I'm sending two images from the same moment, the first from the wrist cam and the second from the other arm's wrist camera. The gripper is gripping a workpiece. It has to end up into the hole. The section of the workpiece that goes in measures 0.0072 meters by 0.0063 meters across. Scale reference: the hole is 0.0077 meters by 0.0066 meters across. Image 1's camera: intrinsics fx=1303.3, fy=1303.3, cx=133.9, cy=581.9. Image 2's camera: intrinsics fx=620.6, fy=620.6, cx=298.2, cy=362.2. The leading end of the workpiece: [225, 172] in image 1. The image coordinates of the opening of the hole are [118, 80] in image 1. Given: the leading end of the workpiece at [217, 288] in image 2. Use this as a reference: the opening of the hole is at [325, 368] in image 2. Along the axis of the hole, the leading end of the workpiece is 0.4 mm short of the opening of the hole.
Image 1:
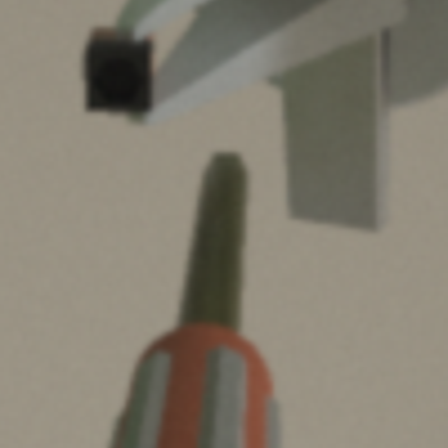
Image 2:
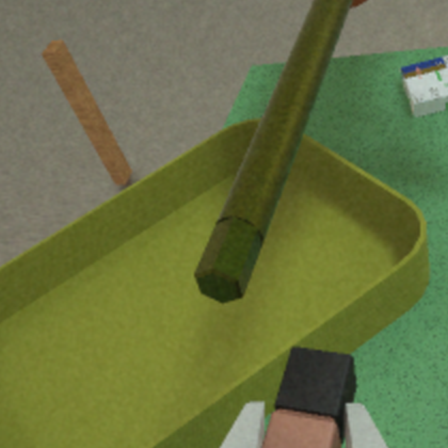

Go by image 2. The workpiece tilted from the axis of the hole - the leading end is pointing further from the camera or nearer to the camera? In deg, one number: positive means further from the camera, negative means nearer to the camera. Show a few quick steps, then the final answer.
Leading end at [217, 288]
50 mm back along its center line: [303, 73]
If it were straight, that would be at [307, 55]
The difference has a component of 17.8 px further from the camera
At about 5.02 px/mm, that's 17.8 / 5.02 = 3.5 mm
Its rear end leans asin(3.5 / 50) = 4° that way, so its leading end points nearer to the camera
=> -4

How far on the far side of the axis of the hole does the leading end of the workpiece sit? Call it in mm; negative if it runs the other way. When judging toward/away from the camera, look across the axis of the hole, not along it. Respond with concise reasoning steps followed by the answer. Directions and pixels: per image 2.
Leading end at [217, 288], hole at [325, 368]
Gap along the axis ≈ 0.4 mm
Pushed straight in, it lands at [216, 290]
Its miss has a component of 40.0 px nearer to the camera
Scale that way ≈ 3.45 px/mm
Offset = 40.0 / 3.45 = 11.6 mm
=> -11.6
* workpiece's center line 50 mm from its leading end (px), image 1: [214, 275]
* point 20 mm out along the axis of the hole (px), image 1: [113, 106]
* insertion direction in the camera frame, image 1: [0.02, -0.51, 0.86]
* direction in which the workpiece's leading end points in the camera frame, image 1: [0.09, -0.52, 0.85]
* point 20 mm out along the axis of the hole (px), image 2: [352, 265]
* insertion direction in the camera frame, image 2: [-0.25, 0.85, -0.46]
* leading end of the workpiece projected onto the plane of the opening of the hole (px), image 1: [225, 171]

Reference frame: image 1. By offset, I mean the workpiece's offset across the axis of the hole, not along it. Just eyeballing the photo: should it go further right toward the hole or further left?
It should go further left.

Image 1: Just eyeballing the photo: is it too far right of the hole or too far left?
It's too far right.
